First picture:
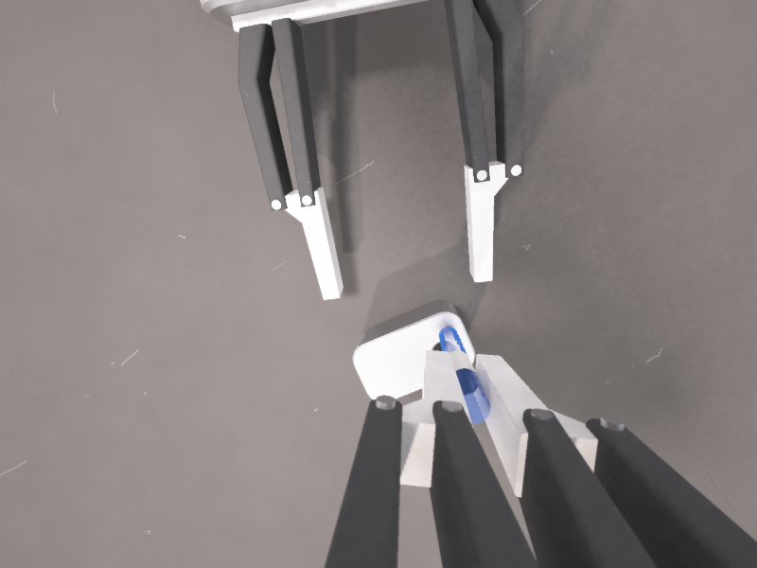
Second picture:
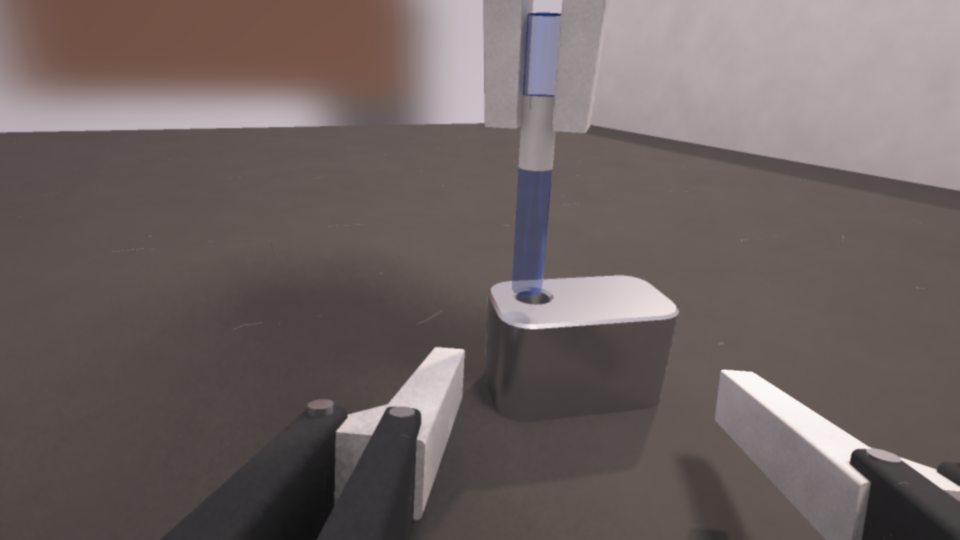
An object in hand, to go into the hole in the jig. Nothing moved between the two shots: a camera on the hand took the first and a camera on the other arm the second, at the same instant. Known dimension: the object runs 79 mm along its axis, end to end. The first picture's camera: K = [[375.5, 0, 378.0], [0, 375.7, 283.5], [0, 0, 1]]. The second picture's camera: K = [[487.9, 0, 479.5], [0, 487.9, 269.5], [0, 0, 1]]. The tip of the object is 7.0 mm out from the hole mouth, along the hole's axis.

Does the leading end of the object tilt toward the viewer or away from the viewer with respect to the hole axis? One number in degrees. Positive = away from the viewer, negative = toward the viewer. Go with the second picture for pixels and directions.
0
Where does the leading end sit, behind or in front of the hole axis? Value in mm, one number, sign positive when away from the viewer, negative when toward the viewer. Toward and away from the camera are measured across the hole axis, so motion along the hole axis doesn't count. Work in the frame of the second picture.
-11.6
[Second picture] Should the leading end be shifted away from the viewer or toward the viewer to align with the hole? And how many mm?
Away, 11.6 mm
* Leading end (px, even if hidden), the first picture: [448, 335]
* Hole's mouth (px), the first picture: [444, 353]
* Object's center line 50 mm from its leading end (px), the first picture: [461, 372]
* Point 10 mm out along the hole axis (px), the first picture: [446, 360]
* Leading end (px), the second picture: [526, 290]
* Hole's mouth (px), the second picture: [533, 295]
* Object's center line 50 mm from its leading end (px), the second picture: [538, 130]
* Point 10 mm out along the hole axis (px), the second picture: [535, 269]
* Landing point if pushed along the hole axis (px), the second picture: [525, 310]
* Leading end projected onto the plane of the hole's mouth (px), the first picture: [447, 331]
